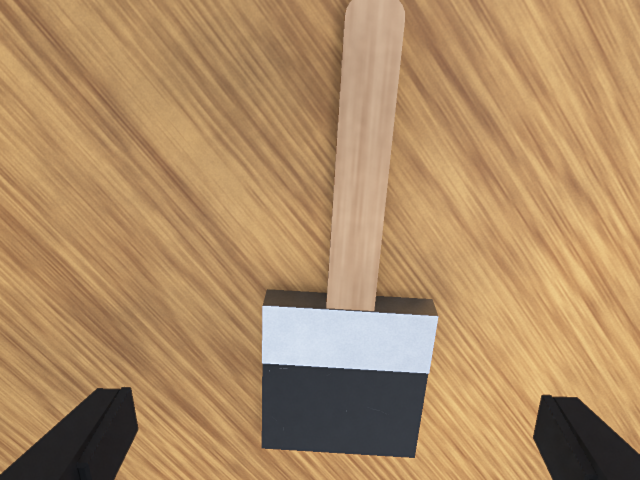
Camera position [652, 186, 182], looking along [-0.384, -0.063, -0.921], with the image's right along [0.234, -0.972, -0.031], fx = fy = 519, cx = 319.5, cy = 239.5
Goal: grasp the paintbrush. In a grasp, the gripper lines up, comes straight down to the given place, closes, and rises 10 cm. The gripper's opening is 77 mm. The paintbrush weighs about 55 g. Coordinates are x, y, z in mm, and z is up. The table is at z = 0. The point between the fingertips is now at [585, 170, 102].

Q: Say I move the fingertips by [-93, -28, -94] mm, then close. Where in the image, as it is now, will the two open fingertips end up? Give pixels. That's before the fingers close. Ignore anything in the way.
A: [256, 436] and [434, 440]

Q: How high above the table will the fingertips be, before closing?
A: 8 mm

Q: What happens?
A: It's held firmly, and lifts cleanly.

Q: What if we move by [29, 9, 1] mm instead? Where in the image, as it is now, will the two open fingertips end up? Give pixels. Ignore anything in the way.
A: [101, 270] and [556, 275]
